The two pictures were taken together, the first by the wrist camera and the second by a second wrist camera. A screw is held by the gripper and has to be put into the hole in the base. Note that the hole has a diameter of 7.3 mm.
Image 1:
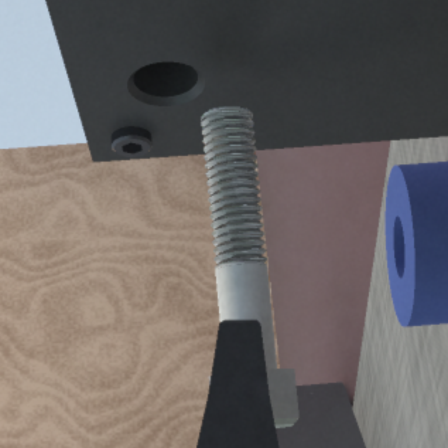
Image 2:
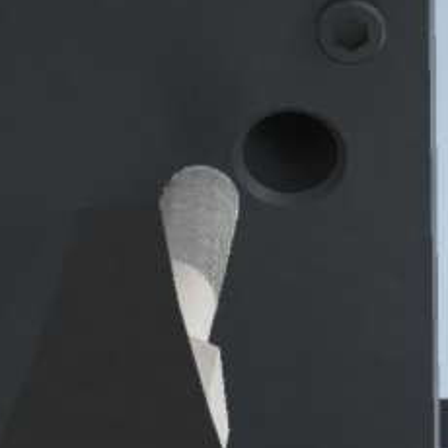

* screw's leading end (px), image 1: (226,115)
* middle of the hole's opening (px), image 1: (166,84)
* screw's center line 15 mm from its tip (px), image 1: (239,247)
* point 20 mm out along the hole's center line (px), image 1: (179,249)
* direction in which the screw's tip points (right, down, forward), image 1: [-0.10, -0.99, 0.04]
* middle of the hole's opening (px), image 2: (289,158)
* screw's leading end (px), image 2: (201,201)
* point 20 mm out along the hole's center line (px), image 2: (277,317)
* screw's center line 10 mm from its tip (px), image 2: (184,255)
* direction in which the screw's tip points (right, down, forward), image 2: [0.14, -0.47, 0.87]
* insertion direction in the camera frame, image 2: [0.11, -0.62, 0.77]
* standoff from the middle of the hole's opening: 5 mm
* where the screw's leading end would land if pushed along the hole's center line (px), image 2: (206,168)
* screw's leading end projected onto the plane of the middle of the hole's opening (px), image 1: (223,78)
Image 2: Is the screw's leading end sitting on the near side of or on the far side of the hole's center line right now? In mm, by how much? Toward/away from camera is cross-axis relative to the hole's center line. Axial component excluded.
2 mm to the far side
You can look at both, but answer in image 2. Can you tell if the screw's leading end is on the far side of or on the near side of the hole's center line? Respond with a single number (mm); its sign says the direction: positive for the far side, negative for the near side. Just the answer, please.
+2
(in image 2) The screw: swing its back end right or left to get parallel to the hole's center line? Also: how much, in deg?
2° right
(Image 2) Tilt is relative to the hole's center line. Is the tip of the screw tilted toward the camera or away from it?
away
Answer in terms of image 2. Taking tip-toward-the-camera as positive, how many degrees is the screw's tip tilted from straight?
-11 degrees
